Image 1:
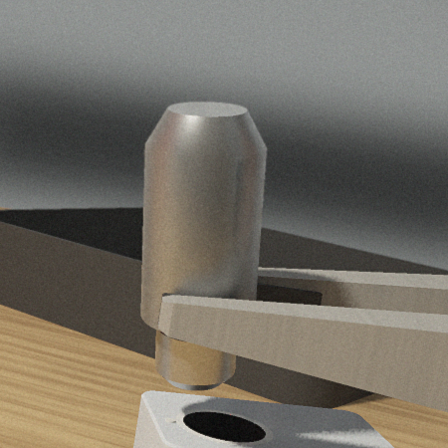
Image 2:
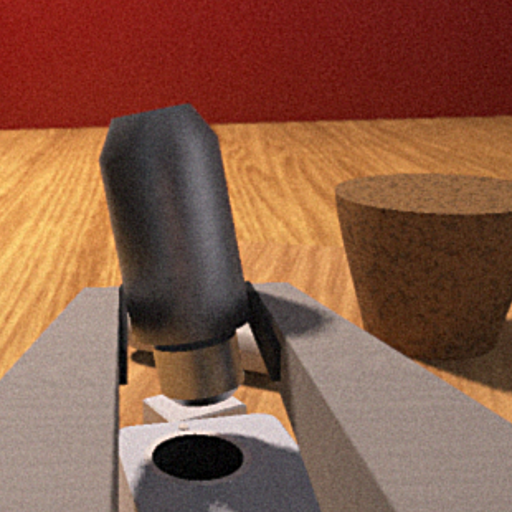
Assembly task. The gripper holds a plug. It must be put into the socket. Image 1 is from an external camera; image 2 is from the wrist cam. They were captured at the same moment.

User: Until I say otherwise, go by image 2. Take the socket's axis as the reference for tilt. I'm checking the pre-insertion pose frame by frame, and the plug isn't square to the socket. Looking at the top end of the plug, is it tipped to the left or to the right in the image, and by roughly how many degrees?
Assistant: To the left, about 10°
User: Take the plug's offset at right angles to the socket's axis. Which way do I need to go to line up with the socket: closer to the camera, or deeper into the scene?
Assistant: Closer to the camera.
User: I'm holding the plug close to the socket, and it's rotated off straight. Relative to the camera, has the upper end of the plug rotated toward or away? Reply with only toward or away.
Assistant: away
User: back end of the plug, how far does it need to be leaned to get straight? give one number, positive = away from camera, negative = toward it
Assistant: -6°
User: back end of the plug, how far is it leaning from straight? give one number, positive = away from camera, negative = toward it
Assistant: +6°
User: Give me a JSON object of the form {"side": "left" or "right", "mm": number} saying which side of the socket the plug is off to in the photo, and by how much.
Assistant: {"side": "right", "mm": 1.5}
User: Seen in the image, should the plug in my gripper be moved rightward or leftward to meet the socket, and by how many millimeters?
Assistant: Leftward, 1.5 mm
